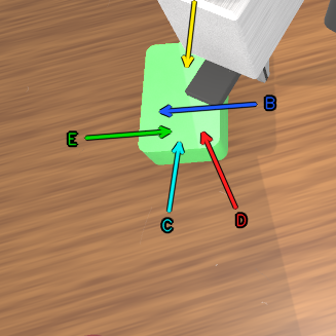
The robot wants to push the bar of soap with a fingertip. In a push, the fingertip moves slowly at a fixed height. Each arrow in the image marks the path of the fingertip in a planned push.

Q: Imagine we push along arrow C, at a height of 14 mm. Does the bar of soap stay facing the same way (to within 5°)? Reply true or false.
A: true
